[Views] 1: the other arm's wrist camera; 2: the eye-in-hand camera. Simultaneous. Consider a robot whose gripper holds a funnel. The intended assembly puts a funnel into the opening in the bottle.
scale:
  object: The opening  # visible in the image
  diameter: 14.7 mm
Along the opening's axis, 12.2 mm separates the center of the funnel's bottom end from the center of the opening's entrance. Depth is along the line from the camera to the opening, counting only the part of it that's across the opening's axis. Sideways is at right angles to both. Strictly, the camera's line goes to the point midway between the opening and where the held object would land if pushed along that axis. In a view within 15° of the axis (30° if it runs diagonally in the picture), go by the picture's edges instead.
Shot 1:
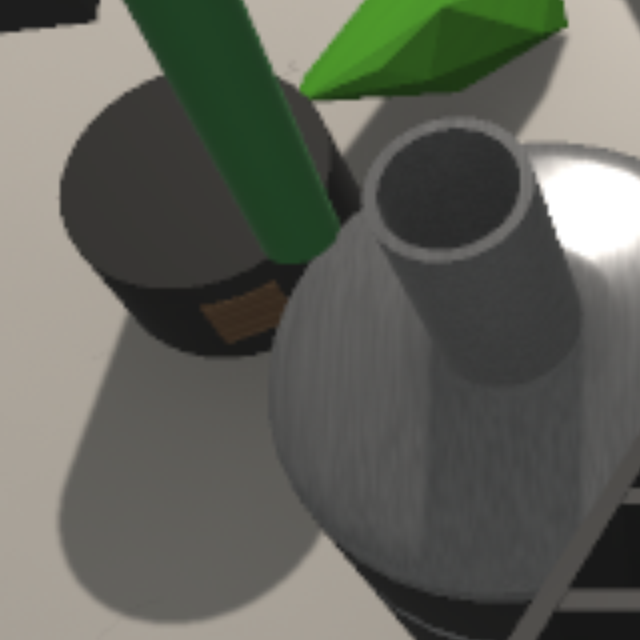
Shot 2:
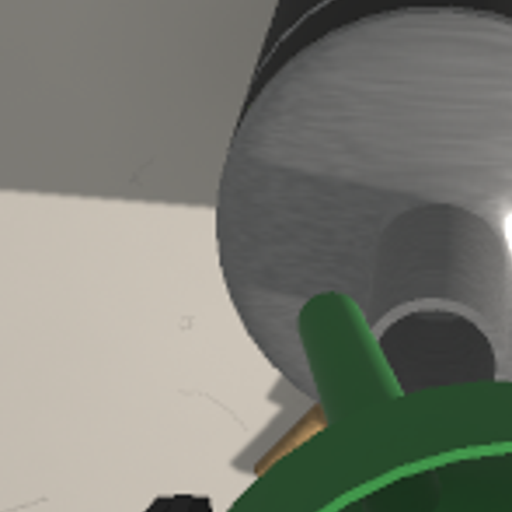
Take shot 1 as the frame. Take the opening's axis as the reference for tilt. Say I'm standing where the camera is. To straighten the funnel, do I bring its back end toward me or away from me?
Toward
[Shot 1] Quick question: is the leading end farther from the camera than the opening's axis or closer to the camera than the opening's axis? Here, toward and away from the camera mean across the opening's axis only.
Closer
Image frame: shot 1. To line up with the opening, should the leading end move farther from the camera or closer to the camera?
Farther
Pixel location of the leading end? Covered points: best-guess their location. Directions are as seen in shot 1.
[300, 235]
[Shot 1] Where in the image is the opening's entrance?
[448, 188]
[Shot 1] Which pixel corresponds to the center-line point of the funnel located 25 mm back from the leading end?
[201, 33]
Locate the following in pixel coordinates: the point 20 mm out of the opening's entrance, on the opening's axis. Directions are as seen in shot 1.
[398, 77]
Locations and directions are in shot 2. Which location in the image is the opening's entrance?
[434, 367]
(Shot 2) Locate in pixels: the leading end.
[329, 322]
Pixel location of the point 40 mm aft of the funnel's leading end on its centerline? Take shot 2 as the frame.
[399, 489]
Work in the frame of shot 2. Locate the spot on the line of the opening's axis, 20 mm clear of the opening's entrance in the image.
[429, 448]
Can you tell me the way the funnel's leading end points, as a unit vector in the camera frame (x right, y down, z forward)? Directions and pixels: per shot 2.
[-0.24, -0.50, 0.83]
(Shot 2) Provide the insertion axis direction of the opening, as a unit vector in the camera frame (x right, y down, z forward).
[-0.01, -0.55, 0.84]
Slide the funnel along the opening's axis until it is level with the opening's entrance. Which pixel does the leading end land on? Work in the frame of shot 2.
[337, 278]
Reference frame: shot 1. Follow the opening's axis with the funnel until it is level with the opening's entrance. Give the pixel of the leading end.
[337, 296]
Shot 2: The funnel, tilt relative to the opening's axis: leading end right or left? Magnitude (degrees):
Left, 13 deg
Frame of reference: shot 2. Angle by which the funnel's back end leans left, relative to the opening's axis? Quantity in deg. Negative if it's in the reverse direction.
-13
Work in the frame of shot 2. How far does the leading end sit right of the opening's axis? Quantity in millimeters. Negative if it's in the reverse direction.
-12
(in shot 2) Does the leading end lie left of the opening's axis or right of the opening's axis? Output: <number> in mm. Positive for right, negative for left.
-12
